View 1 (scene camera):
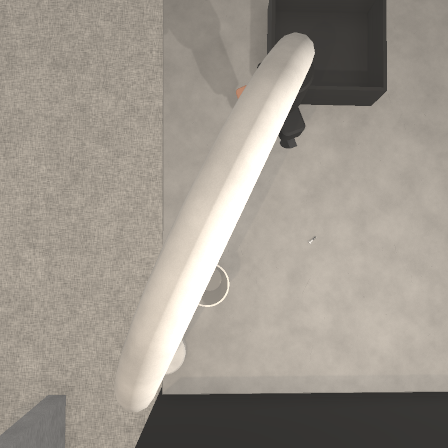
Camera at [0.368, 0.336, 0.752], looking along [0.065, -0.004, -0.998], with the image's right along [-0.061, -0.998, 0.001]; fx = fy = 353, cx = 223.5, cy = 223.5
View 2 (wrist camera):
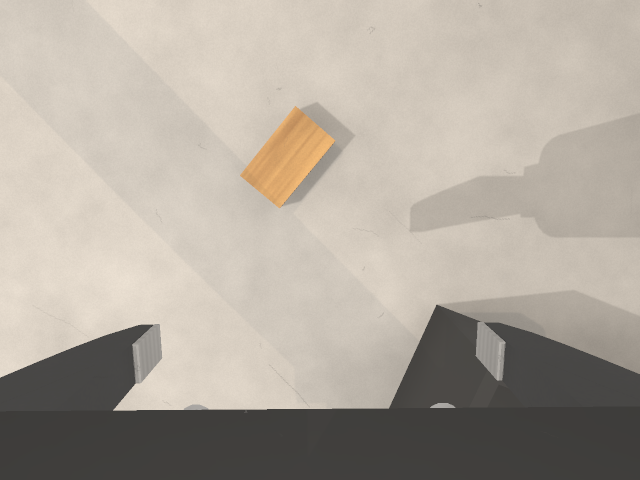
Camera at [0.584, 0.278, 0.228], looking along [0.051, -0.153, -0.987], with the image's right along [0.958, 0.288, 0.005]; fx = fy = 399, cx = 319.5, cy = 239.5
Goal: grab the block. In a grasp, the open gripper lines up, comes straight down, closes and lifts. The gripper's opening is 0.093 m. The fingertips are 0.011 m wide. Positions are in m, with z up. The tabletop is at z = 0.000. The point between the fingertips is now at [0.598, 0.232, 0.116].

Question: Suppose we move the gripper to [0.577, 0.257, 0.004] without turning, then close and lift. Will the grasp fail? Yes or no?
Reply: Yes

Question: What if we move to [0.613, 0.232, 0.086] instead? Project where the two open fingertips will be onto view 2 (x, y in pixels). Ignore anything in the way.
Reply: [231, 317] and [480, 316]

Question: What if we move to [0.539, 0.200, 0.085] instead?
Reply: [21, 342] and [267, 340]
